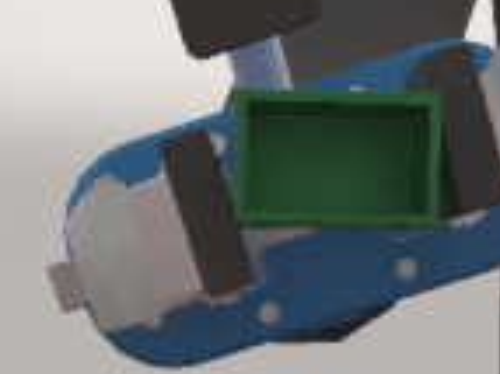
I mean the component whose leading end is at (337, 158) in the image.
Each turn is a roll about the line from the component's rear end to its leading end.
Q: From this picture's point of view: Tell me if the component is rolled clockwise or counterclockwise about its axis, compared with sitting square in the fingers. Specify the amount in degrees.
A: Clockwise, 18°
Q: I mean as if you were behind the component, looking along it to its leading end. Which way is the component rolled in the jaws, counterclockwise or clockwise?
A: Counterclockwise
